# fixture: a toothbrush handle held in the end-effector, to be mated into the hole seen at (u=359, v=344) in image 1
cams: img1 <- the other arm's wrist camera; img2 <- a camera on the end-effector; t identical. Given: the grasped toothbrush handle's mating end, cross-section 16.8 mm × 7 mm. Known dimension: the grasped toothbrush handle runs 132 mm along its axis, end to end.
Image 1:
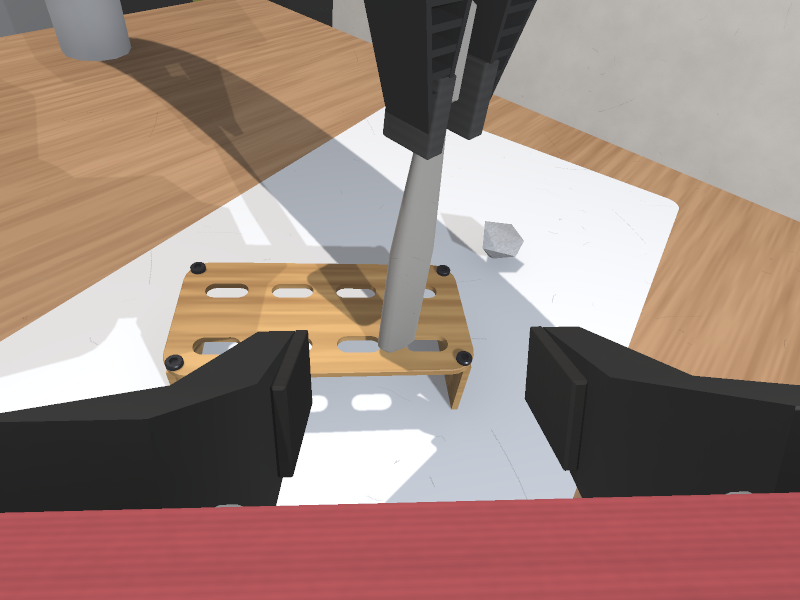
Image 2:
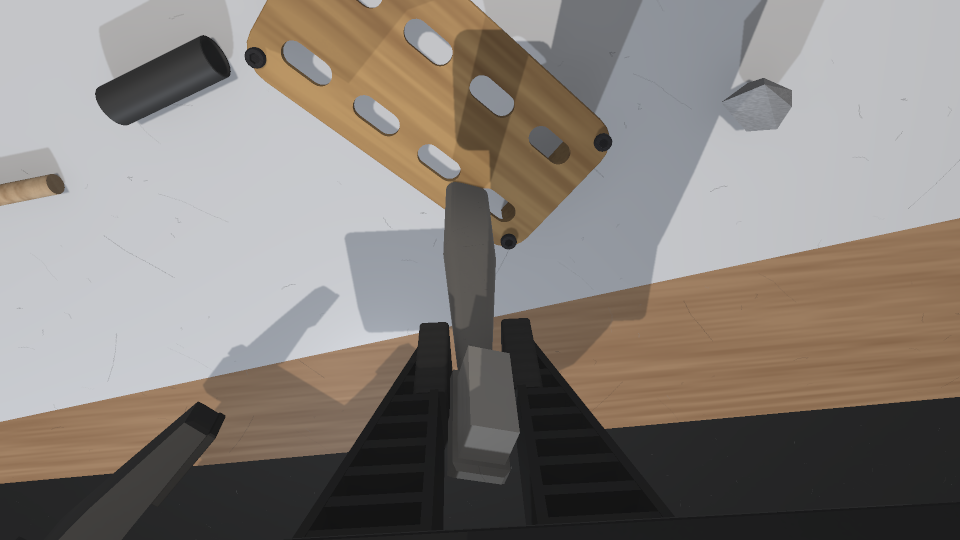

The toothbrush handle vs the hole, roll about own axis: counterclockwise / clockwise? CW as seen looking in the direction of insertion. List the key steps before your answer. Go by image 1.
Across its leading end, its midline runs from [385, 350] to [405, 342]
Matched to the hole, that would run from [383, 346] to [407, 346]
So it's rolled about 24° counterclockwise
Answer: counterclockwise
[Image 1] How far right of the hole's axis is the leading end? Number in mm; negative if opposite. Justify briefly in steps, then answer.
Leading end at [395, 346], hole at [359, 344]
Gap along the axis ≈ 0.2 mm
Pushed straight in, it lands at [395, 346]
Its miss has a component of 36.1 px right
Scale that way ≈ 2.37 px/mm
Offset = 36.1 / 2.37 = 15.2 mm
Answer: +15.2
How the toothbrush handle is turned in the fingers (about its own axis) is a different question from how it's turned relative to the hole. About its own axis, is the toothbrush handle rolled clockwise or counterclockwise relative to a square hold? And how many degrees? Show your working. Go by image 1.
Across its leading end, its midline runs from [385, 350] to [405, 342]
Square in the fingers, that would run from [387, 352] to [403, 340]
So it's rolled about 17° clockwise
Answer: clockwise, 17°
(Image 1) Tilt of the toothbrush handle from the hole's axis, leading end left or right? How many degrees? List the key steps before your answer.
Leading end at [395, 346]
50 mm back along its center line: [410, 256]
If it were straight, that would be at [409, 256]
The difference has a component of 1.4 px right
At about 2.82 px/mm, that's 1.4 / 2.82 = 0.5 mm
Its rear end leans asin(0.5 / 50) = 1° that way, so its leading end points left
Answer: left, 1°
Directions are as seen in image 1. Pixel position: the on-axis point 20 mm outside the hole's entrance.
[361, 311]
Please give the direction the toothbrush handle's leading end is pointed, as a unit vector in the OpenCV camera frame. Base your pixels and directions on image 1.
[-0.12, 0.70, 0.70]
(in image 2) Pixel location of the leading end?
[466, 189]
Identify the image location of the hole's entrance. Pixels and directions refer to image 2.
[439, 163]
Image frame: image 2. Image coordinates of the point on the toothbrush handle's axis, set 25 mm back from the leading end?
[468, 217]
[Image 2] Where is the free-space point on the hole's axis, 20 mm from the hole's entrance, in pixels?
[437, 182]
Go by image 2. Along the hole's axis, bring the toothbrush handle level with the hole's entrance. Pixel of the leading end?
[466, 189]
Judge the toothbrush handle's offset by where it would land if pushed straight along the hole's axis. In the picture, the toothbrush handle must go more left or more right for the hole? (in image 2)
More left
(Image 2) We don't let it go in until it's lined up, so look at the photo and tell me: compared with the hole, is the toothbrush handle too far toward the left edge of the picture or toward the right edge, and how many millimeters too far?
Toward the right edge, 11.3 mm
